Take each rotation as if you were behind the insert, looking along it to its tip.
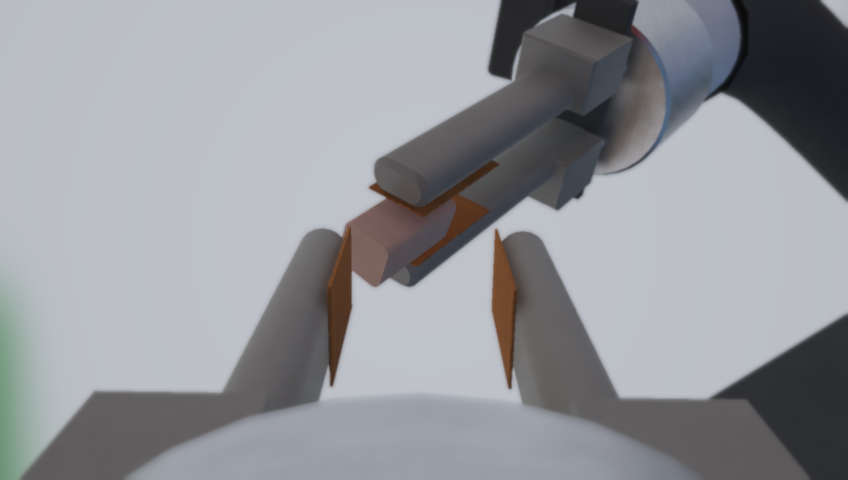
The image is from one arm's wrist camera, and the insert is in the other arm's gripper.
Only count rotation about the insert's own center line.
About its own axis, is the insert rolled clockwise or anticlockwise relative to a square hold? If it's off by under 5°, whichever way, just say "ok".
Anticlockwise
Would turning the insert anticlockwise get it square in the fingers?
No
